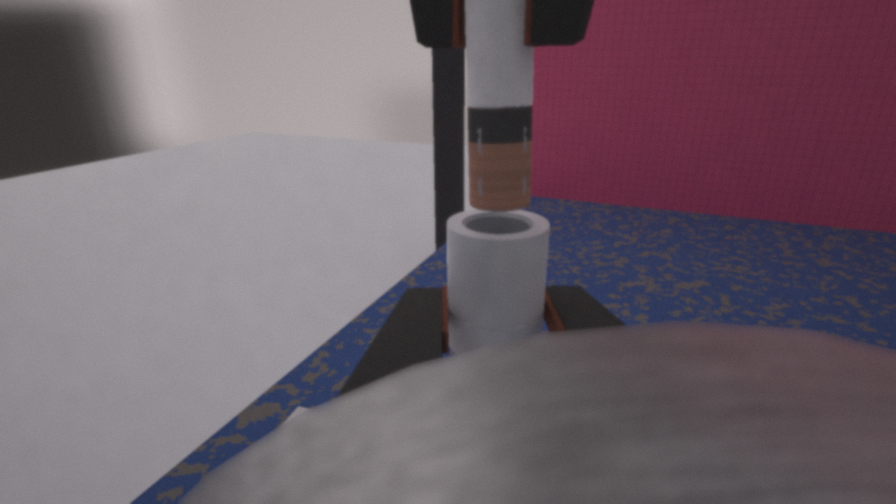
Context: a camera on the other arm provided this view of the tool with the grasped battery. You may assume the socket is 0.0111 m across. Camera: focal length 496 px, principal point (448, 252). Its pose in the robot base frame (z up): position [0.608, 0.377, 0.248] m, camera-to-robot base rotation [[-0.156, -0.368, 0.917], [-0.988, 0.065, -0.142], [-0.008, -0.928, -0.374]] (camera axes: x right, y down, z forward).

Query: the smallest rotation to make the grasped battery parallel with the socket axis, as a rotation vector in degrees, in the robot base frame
[1, -2, 0]

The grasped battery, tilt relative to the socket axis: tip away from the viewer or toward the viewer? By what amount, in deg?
Toward, 2 deg

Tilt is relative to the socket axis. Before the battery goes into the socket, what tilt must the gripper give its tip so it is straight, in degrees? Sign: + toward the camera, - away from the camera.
-2°

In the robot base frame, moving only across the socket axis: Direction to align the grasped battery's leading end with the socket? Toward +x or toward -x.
-x

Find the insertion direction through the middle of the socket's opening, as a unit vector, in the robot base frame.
[-0.01, 0.00, -1.00]

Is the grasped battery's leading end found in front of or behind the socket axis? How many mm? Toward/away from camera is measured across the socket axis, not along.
Behind, 1 mm

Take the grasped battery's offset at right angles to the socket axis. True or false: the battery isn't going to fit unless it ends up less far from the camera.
True

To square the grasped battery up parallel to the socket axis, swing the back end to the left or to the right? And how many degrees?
Right, 2 deg

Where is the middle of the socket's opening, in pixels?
(497, 222)

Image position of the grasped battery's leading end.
(499, 205)

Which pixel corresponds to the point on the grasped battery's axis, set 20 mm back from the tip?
(499, 82)

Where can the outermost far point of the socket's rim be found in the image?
(498, 213)

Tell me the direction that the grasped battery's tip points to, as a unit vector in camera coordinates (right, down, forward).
[0.04, 0.94, 0.33]

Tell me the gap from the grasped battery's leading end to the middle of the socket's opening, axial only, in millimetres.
3 mm

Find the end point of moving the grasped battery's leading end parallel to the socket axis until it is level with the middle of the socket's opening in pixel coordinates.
(499, 220)

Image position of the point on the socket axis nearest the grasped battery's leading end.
(498, 206)

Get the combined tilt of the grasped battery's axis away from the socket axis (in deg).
2 deg
